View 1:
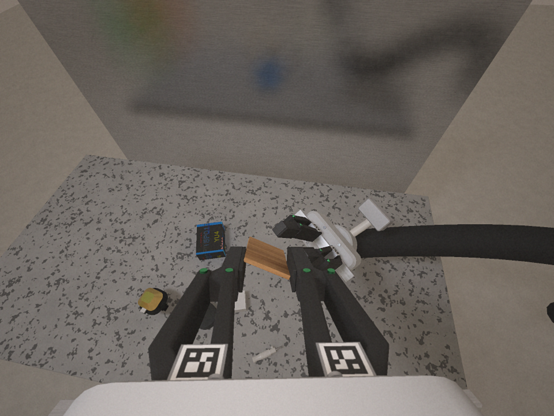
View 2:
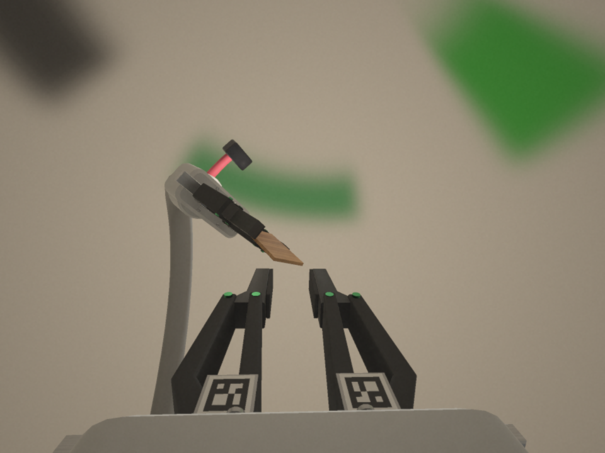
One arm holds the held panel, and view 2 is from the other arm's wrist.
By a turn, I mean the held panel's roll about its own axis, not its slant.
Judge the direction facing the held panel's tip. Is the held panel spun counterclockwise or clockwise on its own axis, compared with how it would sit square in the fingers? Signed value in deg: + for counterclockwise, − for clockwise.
22
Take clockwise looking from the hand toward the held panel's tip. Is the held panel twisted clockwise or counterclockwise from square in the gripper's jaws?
clockwise
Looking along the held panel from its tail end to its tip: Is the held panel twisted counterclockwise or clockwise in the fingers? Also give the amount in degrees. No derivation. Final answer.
clockwise, 22 deg
